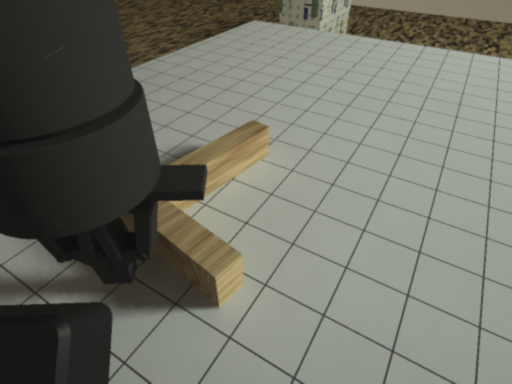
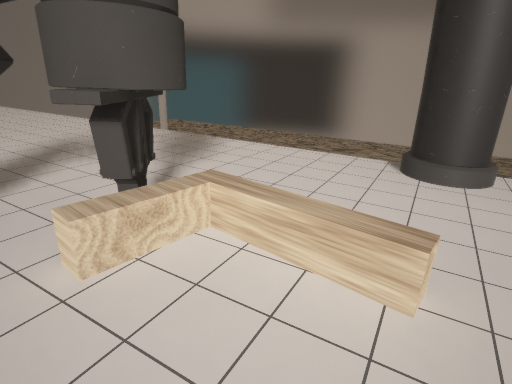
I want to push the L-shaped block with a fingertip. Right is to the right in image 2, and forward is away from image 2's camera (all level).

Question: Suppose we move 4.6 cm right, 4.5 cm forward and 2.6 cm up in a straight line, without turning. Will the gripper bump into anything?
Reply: No
